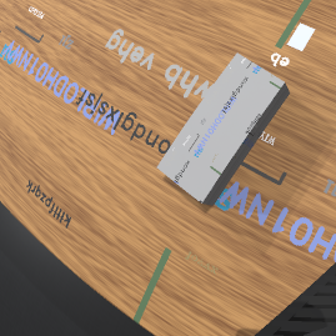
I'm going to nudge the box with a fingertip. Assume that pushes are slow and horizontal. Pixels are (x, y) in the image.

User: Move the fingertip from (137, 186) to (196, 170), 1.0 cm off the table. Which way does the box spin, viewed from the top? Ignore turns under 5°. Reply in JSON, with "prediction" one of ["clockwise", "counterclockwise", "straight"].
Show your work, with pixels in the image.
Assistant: In the image, it goes mostly right.
The center of mass is at (223, 129).
The push's line passes below the center of mass.
Pushing right, below the center of mass, turns it counterclockwise.
Answer: {"prediction": "counterclockwise"}
